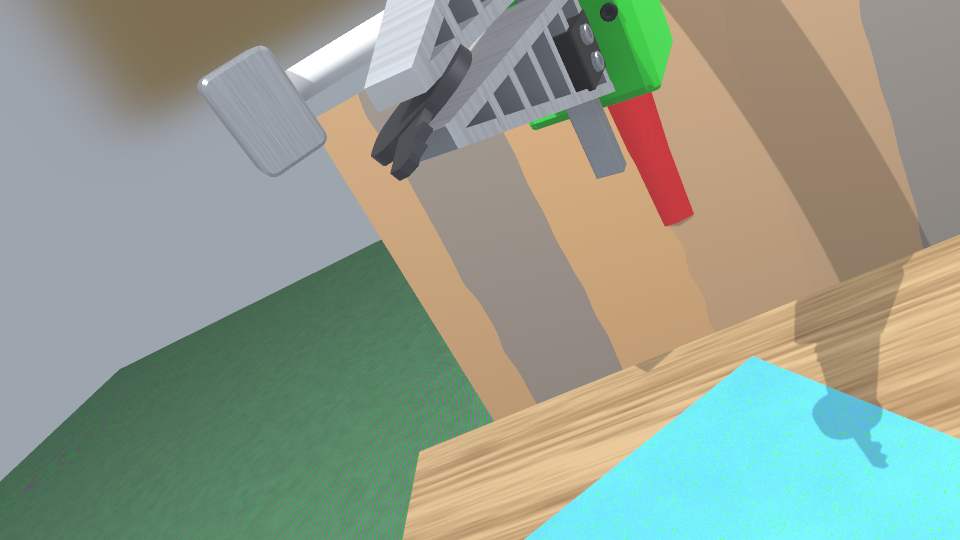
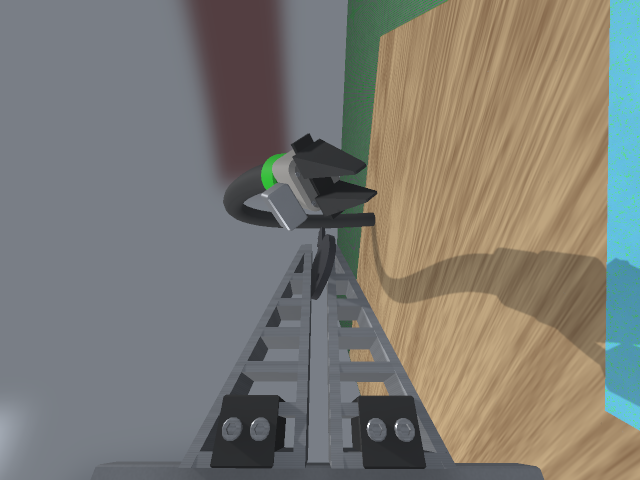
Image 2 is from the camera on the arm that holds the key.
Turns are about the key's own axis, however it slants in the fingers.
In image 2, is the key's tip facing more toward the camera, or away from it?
away
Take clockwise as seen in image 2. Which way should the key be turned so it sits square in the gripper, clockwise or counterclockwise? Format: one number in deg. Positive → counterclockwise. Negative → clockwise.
20
